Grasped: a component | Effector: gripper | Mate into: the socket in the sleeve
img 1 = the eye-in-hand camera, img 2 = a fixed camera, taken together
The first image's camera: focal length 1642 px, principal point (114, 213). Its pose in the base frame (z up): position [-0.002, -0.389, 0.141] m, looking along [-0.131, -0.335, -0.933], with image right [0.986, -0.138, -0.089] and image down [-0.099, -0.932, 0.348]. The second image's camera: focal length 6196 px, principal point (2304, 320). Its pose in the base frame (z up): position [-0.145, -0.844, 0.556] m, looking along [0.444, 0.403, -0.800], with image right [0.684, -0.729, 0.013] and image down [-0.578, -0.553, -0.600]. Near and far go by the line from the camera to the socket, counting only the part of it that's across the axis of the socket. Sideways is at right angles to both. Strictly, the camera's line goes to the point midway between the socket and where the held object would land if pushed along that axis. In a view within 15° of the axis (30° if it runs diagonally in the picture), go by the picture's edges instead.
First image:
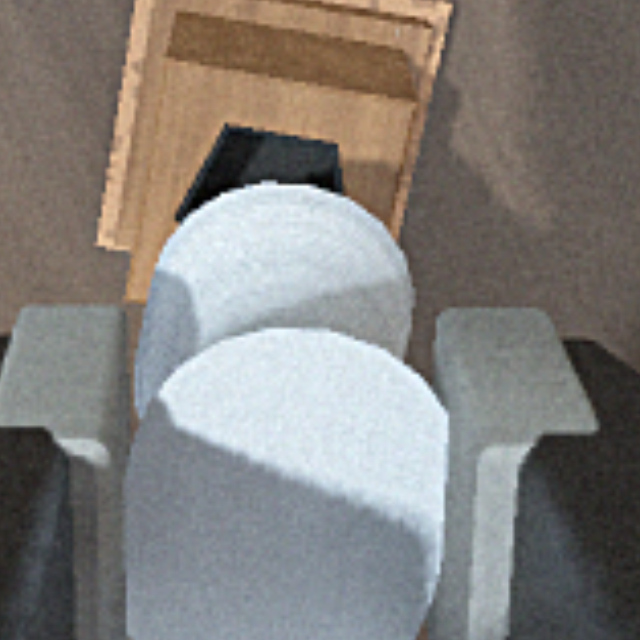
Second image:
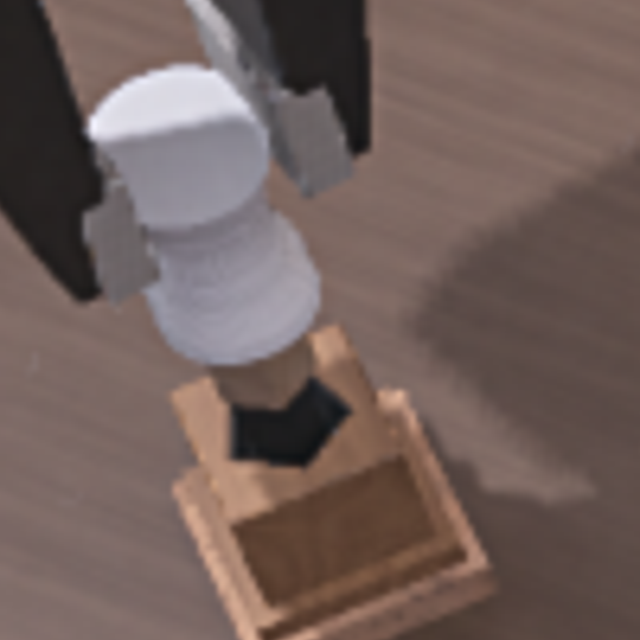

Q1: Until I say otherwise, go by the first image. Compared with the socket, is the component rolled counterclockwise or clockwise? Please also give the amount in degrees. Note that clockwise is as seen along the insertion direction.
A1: clockwise, 1 deg
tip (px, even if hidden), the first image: (266, 260)
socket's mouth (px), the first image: (267, 206)
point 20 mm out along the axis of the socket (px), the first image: (266, 314)
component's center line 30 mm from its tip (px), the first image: (278, 463)
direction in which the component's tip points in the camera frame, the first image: [0.07, -0.33, 0.94]
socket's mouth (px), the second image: (284, 420)
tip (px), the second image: (266, 374)
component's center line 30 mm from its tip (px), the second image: (195, 190)
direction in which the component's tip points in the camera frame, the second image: [-0.02, 0.62, 0.78]
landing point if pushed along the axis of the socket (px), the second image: (287, 425)
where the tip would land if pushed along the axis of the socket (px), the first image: (266, 215)

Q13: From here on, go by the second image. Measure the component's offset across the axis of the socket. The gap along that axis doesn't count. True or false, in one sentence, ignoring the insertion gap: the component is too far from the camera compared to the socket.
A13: False, it is not too far from the camera.

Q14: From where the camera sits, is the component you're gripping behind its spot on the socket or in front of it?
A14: In front
